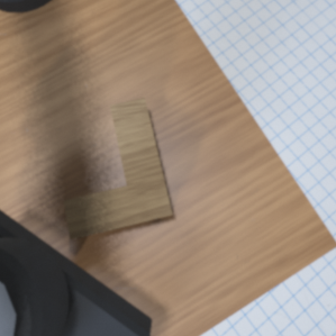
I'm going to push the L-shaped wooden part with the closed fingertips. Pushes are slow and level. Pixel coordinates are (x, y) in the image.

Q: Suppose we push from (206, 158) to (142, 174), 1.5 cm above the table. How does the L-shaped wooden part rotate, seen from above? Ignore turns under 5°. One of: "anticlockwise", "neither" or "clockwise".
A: neither
